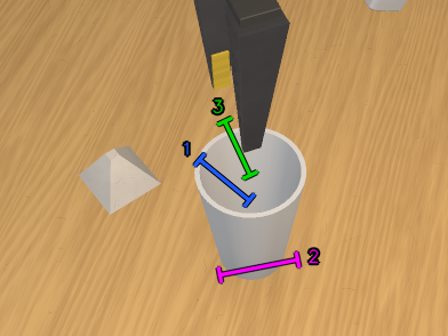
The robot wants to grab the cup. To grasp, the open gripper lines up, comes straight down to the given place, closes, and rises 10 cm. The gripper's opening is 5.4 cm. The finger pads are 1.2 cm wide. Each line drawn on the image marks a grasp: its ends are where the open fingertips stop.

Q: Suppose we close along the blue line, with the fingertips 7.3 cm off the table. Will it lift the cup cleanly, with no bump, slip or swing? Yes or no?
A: Yes
